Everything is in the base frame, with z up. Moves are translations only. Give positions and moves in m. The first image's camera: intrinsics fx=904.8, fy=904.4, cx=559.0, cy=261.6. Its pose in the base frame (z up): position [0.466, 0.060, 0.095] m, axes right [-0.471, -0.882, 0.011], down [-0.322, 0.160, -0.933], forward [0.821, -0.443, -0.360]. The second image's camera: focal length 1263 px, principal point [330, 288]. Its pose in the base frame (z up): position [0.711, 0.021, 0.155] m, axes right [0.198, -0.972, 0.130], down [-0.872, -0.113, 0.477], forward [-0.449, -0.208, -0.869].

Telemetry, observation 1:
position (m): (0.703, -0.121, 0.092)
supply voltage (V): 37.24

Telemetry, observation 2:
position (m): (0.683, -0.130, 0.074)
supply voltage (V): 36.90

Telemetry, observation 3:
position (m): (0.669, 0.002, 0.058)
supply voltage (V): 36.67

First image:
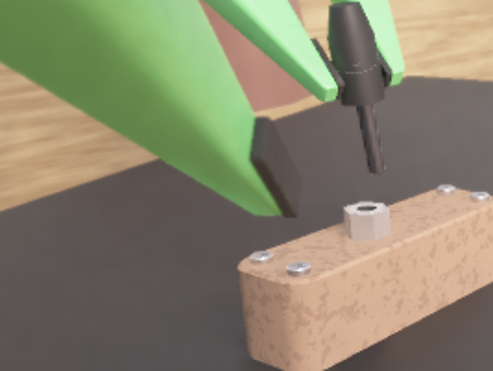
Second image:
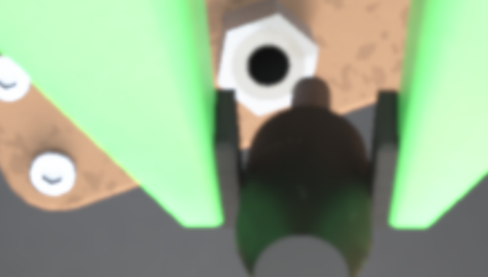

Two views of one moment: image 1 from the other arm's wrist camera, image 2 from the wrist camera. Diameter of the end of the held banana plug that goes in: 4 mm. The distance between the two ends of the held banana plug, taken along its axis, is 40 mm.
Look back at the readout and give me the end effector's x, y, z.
(0.669, 0.002, 0.058)

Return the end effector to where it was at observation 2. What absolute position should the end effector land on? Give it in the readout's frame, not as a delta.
(0.683, -0.130, 0.074)

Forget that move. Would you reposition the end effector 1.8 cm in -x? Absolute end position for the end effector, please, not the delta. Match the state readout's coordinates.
(0.651, 0.002, 0.058)
